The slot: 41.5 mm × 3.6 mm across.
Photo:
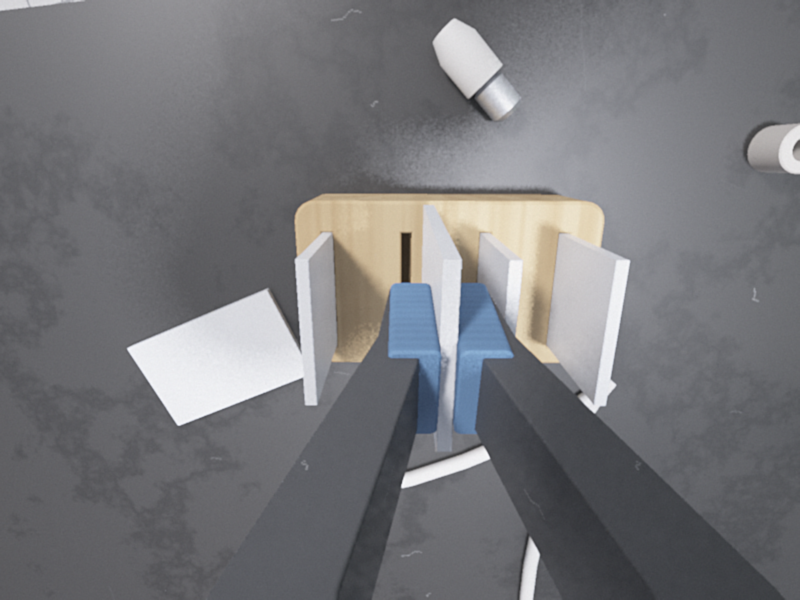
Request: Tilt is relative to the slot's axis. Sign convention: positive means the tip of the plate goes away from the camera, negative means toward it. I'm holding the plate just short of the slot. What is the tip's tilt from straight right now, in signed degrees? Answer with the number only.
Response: -2.3
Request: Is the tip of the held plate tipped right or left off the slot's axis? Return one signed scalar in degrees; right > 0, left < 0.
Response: 0.5
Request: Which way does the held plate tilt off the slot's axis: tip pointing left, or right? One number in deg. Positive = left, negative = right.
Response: -0.5
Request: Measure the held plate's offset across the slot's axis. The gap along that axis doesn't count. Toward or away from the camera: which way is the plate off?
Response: Toward the camera
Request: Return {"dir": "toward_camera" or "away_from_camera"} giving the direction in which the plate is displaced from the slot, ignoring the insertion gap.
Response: {"dir": "toward_camera"}
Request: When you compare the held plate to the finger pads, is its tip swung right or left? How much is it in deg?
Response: Right, 0.2°
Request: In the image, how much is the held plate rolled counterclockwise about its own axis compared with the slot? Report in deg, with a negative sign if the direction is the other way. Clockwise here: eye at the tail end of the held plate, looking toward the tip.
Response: 0.0
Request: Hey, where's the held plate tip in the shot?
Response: x=427, y=267
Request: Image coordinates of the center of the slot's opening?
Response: x=405, y=292
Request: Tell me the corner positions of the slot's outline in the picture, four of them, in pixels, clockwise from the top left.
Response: x=401, y=232, x=411, y=232, x=410, y=346, x=400, y=346
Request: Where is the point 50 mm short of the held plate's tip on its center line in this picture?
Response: x=439, y=327
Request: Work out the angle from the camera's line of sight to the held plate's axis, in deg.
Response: 16.4°
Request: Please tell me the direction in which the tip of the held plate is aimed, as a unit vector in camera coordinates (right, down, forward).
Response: [0.00, -0.35, 0.94]
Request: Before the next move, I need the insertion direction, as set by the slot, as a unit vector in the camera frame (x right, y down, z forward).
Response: [0.00, -0.31, 0.95]
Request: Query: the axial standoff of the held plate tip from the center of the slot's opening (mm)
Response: 3.9 mm
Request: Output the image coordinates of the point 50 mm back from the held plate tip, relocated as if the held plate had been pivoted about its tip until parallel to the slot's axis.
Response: x=440, y=319
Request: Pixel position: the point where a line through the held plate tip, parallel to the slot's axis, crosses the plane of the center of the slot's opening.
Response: x=426, y=264
